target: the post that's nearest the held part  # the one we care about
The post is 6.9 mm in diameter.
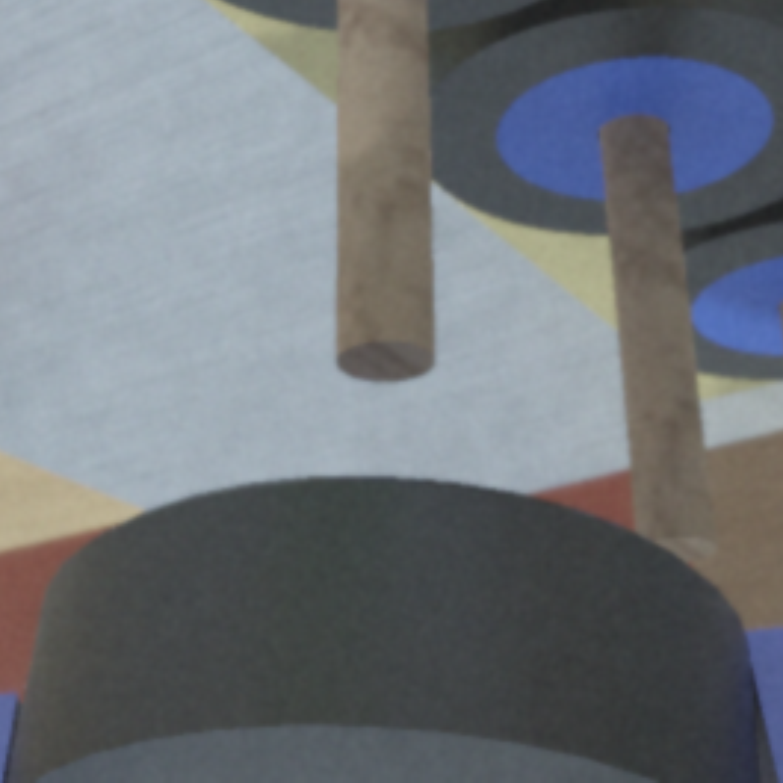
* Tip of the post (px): (385, 362)
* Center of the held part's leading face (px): (393, 642)
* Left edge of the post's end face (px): (335, 363)
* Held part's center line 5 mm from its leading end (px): (388, 721)
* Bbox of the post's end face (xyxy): [335, 341, 435, 382]
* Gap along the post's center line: 18 mm
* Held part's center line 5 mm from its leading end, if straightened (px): (394, 725)
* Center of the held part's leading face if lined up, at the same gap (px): (388, 636)
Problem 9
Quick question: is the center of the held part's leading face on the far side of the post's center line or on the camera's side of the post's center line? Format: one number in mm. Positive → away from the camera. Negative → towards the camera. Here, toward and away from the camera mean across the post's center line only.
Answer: 1
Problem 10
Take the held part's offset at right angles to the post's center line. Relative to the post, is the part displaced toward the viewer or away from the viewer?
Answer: Away from the viewer
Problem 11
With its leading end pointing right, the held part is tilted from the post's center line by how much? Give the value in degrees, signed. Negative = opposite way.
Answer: 4
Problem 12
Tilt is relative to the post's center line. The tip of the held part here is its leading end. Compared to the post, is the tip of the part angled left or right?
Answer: Right.
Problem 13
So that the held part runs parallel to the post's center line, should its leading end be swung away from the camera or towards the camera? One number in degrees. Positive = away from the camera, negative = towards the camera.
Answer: -8
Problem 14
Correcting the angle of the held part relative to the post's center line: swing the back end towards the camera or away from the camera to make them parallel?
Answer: Away
